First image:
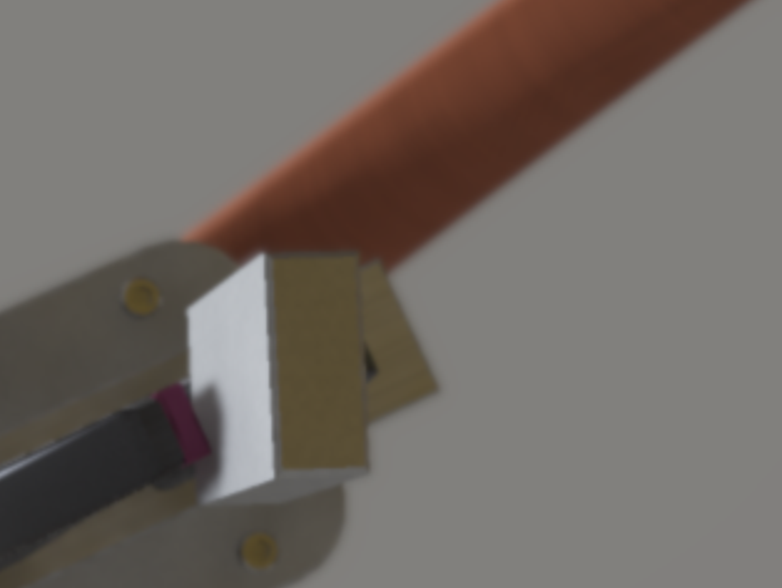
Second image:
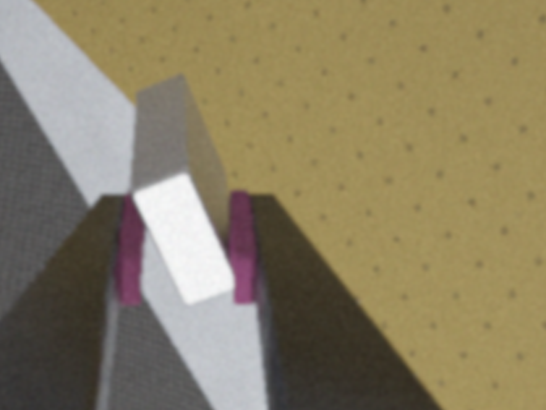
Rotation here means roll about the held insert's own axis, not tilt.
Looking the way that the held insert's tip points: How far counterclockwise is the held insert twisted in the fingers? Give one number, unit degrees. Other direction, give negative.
23
